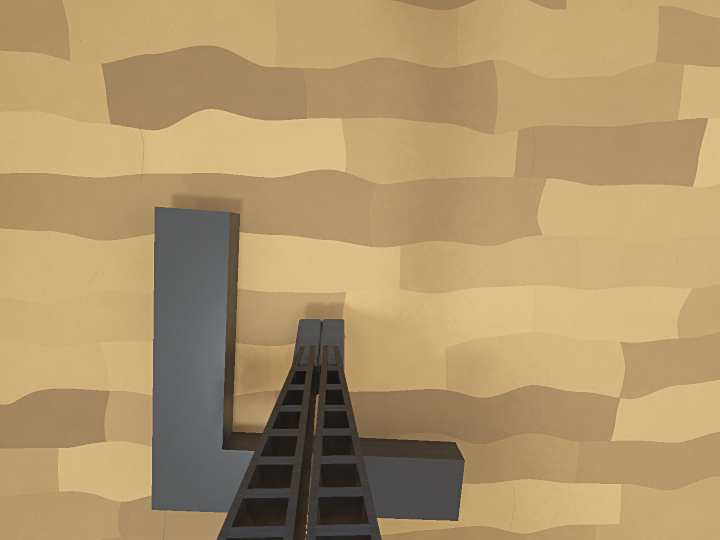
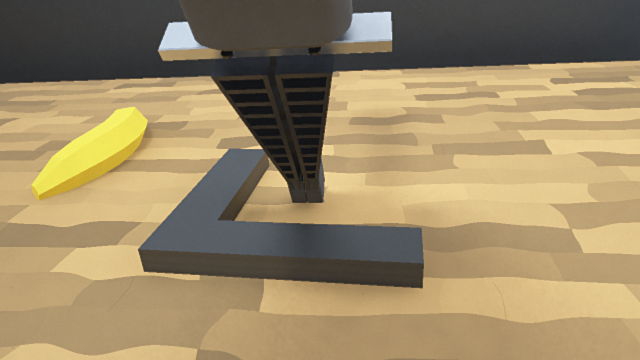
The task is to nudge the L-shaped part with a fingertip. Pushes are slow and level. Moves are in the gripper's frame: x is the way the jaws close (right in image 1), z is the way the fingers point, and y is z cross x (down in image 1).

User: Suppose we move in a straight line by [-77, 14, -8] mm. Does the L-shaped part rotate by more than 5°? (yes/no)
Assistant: yes

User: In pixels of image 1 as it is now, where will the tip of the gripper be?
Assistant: [138, 370]

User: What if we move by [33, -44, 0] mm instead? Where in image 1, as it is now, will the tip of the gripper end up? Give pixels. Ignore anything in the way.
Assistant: [412, 245]

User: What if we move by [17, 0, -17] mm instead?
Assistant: [363, 366]
